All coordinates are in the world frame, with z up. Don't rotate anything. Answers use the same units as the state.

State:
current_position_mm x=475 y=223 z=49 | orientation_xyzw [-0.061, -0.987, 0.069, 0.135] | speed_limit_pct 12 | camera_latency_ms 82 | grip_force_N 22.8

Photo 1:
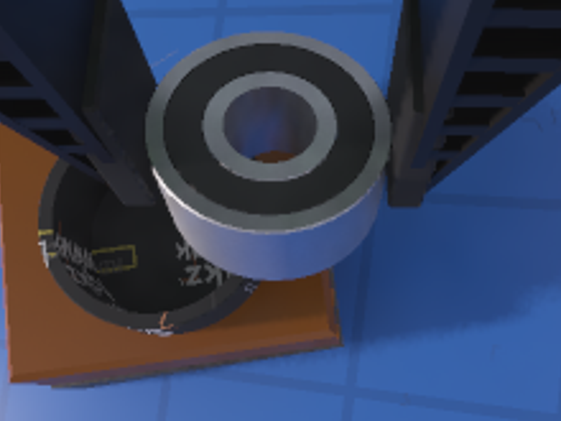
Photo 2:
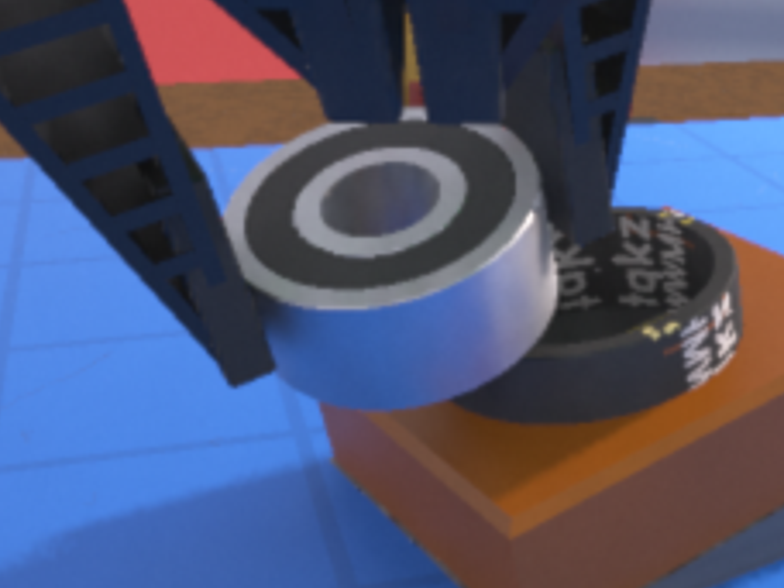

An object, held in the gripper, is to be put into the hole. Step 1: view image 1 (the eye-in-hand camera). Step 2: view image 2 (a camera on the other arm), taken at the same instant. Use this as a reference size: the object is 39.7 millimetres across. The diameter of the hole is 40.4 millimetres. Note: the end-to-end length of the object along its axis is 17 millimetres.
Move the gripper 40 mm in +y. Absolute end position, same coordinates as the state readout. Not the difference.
x=475 y=263 z=49

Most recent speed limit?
12%
